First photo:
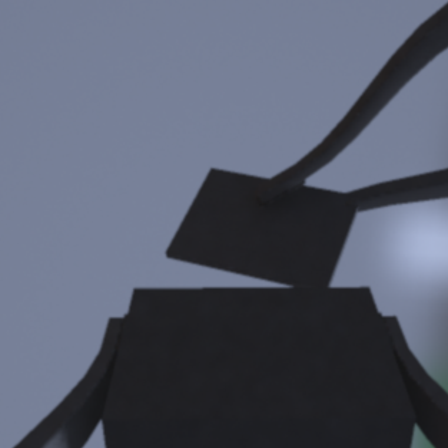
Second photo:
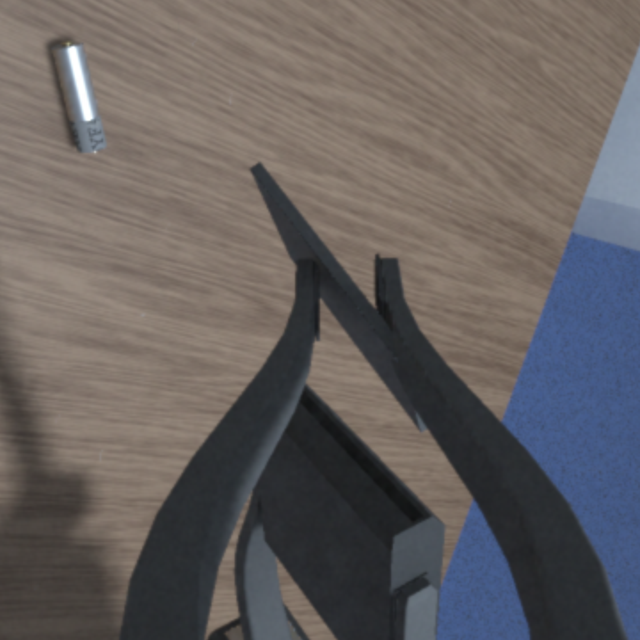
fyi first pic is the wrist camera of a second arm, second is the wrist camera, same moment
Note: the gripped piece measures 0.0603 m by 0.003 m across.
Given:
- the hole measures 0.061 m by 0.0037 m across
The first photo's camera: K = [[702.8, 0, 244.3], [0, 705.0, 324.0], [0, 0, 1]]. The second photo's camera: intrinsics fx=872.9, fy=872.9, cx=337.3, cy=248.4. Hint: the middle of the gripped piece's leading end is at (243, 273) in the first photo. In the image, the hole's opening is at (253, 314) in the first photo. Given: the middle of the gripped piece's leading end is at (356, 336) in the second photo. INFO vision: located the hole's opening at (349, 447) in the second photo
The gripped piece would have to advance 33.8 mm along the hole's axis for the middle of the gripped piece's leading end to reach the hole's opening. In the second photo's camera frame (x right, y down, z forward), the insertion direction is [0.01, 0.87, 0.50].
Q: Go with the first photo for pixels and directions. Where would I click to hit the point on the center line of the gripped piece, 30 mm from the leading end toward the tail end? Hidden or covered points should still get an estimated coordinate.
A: (271, 211)

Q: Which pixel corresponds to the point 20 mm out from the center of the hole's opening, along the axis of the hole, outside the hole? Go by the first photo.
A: (251, 283)

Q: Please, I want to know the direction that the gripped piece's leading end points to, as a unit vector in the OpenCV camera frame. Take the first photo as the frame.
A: [-0.35, 0.79, -0.50]

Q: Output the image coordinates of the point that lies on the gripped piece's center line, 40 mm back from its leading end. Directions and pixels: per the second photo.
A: (330, 267)

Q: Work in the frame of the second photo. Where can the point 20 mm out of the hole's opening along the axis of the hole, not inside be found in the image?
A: (349, 389)

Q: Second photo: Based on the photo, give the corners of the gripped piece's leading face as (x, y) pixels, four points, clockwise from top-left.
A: (289, 257), (299, 251), (431, 426), (421, 433)

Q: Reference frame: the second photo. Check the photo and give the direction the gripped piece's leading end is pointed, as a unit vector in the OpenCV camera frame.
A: [0.16, 0.46, 0.87]

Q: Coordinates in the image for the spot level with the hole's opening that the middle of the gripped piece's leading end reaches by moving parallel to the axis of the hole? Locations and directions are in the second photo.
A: (355, 436)

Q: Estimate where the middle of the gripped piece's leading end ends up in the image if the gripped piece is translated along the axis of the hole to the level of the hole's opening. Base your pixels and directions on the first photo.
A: (245, 324)

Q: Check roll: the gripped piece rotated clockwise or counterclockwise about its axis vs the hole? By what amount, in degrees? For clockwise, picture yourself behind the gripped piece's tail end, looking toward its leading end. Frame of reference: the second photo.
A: Clockwise, 2 degrees

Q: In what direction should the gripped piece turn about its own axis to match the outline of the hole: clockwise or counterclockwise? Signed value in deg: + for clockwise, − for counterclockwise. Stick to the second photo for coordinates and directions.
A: -2

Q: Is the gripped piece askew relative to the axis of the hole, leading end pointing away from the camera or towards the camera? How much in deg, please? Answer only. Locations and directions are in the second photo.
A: Away, 32 degrees

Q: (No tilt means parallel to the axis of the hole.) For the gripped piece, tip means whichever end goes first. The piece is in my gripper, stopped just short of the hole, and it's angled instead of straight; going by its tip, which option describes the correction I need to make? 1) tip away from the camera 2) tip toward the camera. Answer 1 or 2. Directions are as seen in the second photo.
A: 2

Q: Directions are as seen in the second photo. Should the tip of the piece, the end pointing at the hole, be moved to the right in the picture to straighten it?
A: No

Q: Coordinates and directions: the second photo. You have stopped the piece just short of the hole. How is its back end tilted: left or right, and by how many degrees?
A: Left, 8°

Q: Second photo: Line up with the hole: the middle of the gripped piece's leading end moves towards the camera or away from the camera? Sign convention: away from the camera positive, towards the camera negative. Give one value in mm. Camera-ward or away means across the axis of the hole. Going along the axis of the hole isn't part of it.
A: -4.0

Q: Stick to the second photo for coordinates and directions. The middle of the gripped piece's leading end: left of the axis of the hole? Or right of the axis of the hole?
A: Right

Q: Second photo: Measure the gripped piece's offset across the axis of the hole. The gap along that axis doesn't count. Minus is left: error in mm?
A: 1.6 mm

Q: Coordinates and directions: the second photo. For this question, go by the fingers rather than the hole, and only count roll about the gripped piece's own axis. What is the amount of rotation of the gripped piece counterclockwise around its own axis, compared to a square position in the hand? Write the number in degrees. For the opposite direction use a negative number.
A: +32
